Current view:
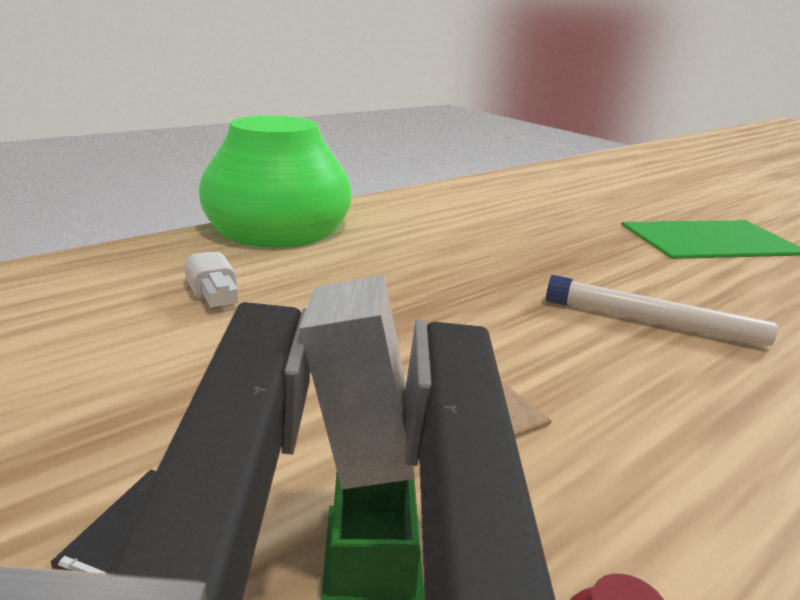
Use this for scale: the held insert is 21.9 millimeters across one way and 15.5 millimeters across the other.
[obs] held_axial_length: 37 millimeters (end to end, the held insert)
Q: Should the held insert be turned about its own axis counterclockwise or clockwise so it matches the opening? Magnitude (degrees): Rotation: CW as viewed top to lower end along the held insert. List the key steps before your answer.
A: Across its lower end, its midline runs from (346, 457) to (414, 447)
Matched to the opening, that would run from (346, 458) to (414, 446)
So it's rolled about 2° clockwise
=> Counterclockwise, 2°

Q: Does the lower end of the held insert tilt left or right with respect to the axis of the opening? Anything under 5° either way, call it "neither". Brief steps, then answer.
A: Lower end at (380, 452)
30 mm back along its center line: (352, 332)
If it were straight, that would be at (385, 335)
The difference has a component of 33.7 px left
At about 4.9 px/mm, that's 33.7 / 4.9 = 6.9 mm
Its top leans asin(6.9 / 30) = 13° that way, so its lower end points right
=> Right

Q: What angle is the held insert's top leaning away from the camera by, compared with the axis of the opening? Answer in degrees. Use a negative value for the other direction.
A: 4

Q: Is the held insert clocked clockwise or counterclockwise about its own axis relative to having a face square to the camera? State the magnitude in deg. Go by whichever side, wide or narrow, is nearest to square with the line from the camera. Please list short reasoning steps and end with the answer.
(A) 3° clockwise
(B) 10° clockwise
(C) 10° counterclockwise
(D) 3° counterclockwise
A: Across its lower end, its midline runs from (346, 457) to (414, 447)
Square to the camera, that would run from (346, 460) to (413, 443)
So it's rolled about 10° clockwise
=> B

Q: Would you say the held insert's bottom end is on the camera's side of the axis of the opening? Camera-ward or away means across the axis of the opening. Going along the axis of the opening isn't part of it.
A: No

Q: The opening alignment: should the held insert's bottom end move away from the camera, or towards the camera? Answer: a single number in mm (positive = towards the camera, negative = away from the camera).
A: 1.5

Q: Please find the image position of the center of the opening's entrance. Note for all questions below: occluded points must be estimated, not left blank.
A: (375, 501)

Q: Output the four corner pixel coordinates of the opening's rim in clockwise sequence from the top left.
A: (343, 467), (407, 468), (412, 539), (338, 539)

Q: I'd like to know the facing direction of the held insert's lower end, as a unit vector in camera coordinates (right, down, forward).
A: [0.18, 0.91, 0.37]

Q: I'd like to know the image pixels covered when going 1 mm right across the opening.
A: 4.3

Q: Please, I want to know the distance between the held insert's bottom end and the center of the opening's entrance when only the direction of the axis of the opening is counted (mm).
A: 13.2 mm

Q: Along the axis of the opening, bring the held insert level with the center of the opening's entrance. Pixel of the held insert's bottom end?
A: (377, 496)

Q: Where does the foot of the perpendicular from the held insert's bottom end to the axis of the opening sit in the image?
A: (377, 456)
